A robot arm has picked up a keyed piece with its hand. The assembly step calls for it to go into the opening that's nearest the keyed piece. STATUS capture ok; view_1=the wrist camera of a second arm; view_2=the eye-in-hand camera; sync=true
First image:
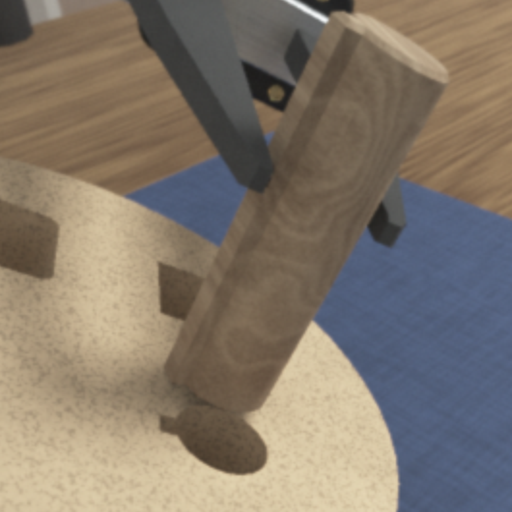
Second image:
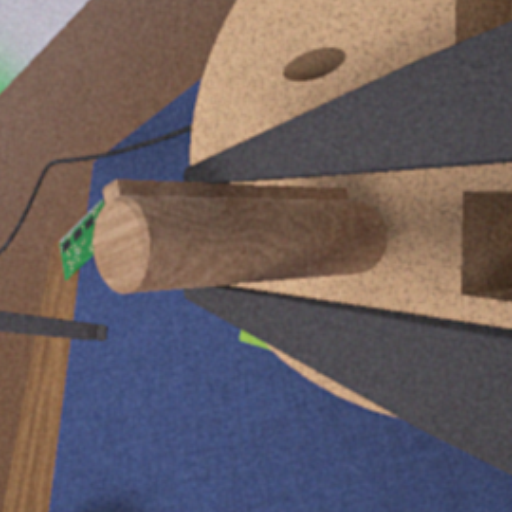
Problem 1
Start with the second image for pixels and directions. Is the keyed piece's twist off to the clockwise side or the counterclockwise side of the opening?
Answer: counterclockwise

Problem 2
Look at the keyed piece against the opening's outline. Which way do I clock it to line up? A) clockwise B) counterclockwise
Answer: A

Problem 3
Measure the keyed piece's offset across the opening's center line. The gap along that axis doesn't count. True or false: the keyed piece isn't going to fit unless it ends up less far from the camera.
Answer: False

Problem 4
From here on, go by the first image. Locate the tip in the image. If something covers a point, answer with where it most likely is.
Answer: (221, 384)

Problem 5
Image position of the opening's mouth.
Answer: (222, 439)

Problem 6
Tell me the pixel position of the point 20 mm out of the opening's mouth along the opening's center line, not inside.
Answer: (259, 372)

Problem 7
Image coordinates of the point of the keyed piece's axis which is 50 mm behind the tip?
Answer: (316, 205)

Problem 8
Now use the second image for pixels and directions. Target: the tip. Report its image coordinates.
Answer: (352, 237)

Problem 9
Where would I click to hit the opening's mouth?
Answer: (309, 234)

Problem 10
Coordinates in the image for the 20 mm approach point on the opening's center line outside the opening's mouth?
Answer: (267, 235)

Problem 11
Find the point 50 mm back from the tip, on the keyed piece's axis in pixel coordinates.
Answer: (230, 240)

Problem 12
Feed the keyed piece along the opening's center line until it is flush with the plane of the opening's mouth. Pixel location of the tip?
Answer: (358, 237)

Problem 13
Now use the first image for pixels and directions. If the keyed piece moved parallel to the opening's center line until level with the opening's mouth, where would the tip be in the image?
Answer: (216, 393)

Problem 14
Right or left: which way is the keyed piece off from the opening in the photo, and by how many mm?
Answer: Left, 6 mm

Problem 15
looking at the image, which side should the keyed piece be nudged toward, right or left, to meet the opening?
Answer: right
